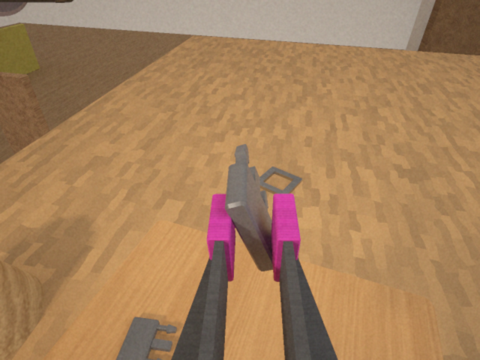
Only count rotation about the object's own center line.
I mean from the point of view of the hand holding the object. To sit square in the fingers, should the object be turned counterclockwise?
no

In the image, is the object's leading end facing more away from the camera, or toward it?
away

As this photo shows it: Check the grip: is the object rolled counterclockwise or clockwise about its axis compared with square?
counterclockwise

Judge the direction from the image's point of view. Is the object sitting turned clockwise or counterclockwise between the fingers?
counterclockwise

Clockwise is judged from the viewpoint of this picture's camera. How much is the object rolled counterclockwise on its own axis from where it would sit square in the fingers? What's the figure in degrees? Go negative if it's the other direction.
18
